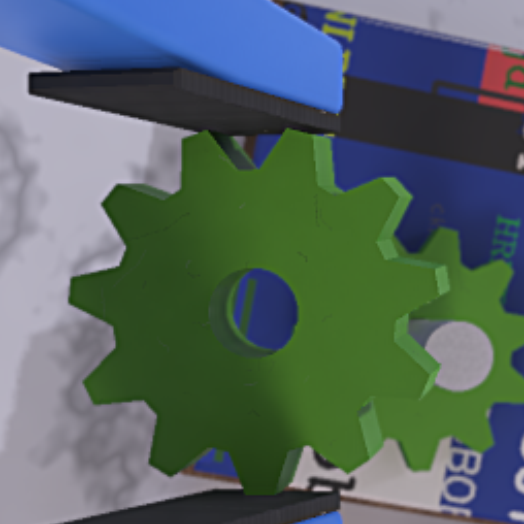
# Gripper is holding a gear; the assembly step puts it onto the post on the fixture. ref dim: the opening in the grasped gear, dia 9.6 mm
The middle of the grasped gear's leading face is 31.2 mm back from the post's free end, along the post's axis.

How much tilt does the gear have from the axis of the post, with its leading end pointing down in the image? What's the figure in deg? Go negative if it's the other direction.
-3.7
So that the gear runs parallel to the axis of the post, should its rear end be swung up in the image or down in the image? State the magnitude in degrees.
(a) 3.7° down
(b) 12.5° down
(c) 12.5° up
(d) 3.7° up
d
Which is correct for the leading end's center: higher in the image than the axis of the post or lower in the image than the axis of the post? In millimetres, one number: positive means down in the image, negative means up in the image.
-6.4
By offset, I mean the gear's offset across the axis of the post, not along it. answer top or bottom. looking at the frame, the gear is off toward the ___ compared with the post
top
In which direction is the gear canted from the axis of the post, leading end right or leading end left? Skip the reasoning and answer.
Right
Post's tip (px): x=458, y=356
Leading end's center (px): x=274, y=306
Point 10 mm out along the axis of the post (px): x=468, y=358
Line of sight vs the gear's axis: 12.0°
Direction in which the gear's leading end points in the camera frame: [0.04, -0.06, 1.00]
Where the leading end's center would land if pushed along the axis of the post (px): x=268, y=307
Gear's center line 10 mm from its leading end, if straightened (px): x=276, y=306
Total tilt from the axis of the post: 13.3°
